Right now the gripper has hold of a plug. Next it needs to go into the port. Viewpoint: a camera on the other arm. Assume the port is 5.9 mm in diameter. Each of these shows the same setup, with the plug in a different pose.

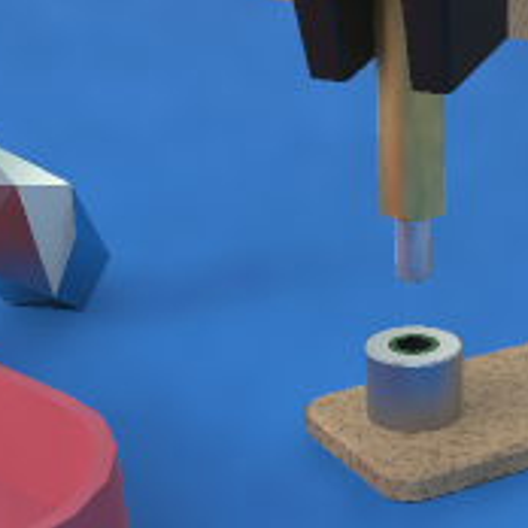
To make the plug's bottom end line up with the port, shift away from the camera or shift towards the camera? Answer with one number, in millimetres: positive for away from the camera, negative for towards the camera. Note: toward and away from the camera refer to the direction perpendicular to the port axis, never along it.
0.1
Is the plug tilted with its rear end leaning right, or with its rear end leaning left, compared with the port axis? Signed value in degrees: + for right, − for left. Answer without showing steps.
0.0
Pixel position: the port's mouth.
[413, 344]
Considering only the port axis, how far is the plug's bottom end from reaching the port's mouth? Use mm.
11.0 mm

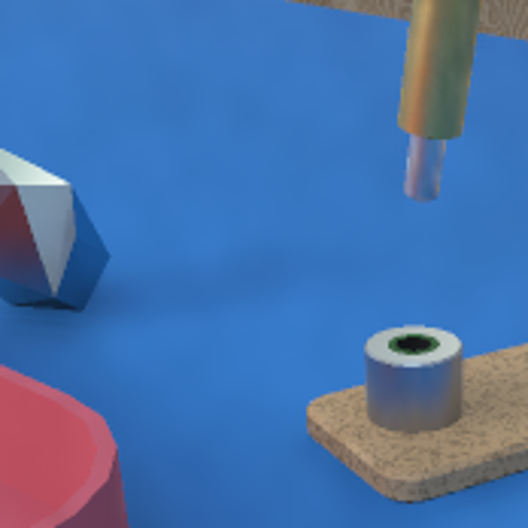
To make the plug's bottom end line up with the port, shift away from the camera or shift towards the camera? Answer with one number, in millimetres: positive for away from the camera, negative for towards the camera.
-2.3
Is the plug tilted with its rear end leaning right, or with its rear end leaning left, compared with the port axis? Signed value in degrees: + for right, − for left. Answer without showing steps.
8.4
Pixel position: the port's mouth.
[413, 344]
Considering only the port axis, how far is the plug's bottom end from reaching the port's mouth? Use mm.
23.3 mm
